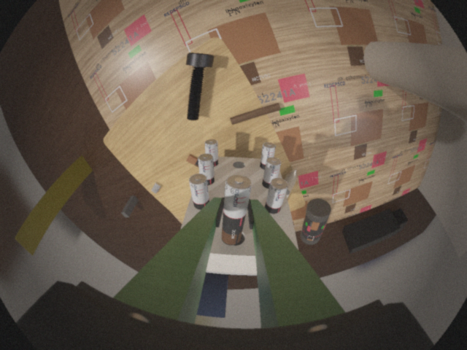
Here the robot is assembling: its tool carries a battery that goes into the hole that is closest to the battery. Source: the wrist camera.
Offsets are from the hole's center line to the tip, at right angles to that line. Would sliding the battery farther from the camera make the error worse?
No

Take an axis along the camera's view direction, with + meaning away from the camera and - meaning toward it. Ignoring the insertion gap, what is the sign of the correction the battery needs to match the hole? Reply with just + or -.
+

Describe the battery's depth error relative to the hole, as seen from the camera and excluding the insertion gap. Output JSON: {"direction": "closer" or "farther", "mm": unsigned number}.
{"direction": "closer", "mm": 2.3}

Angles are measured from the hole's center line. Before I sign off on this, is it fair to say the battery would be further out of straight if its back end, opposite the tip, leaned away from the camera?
Yes

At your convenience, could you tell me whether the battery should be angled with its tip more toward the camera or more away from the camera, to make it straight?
Away

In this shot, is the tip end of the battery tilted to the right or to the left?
It's tilted to the left.

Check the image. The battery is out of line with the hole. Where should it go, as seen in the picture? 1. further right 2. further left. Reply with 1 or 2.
1
